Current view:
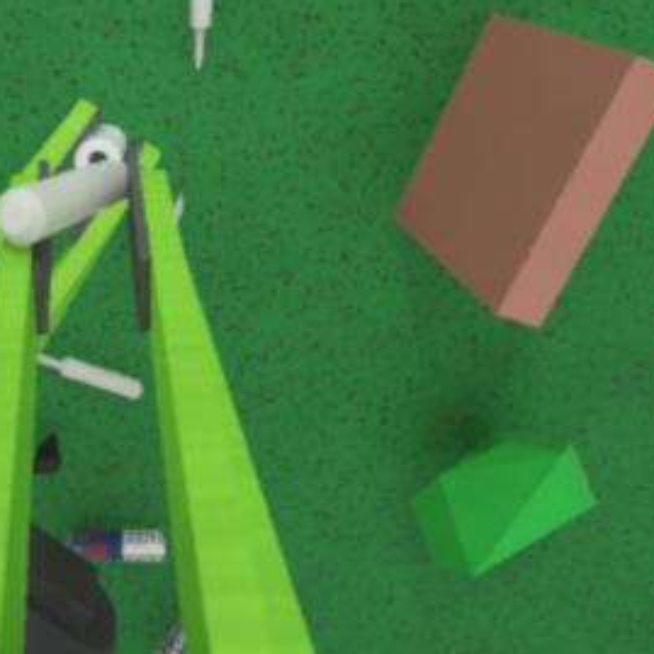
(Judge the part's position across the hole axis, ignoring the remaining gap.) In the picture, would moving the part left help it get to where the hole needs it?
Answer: Yes
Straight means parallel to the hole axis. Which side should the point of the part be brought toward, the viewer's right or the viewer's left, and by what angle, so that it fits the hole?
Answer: The viewer's left, 16°
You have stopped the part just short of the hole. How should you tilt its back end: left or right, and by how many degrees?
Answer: Right, 16°
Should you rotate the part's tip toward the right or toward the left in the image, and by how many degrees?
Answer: Toward the left, 16°
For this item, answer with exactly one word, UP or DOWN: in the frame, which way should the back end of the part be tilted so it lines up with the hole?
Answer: DOWN
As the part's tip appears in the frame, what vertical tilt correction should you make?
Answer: Tip tilted up
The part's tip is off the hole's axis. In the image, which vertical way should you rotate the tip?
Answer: Up
